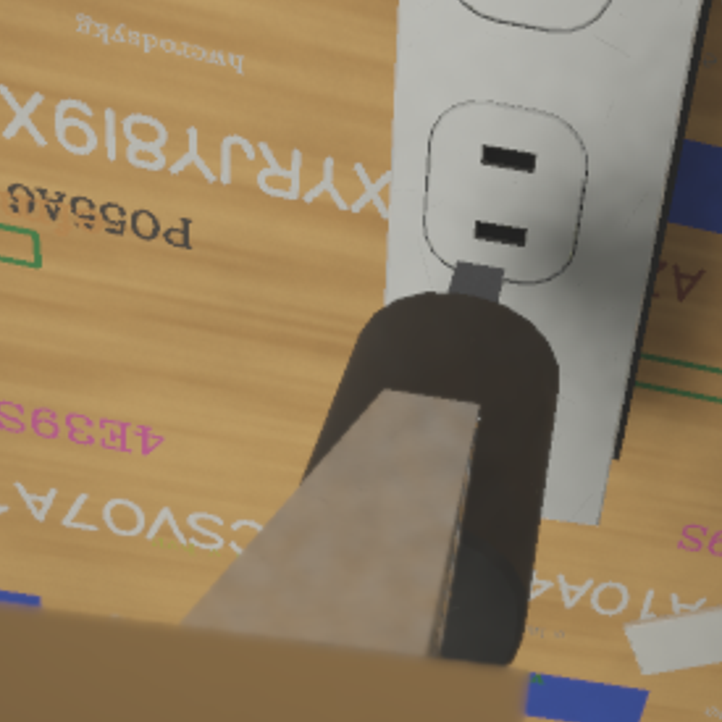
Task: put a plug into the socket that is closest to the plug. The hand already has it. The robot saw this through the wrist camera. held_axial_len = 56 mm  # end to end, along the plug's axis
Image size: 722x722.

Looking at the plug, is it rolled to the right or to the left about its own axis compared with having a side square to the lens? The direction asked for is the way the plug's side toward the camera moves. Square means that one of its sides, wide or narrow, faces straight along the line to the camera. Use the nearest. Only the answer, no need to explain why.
Left
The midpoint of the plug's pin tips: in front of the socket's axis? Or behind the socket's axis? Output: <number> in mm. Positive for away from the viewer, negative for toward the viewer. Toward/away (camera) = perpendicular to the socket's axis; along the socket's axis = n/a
+3.4
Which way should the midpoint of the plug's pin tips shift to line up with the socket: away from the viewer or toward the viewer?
Toward
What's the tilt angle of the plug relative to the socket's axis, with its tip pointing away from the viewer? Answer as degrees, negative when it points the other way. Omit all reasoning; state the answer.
-1
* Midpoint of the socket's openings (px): (504, 197)
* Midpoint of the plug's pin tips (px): (476, 307)
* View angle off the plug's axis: 34 deg
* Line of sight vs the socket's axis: 27 deg
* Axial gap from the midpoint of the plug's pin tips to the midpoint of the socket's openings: 27.2 mm
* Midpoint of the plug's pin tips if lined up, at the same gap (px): (480, 286)
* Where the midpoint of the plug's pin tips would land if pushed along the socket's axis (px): (500, 216)
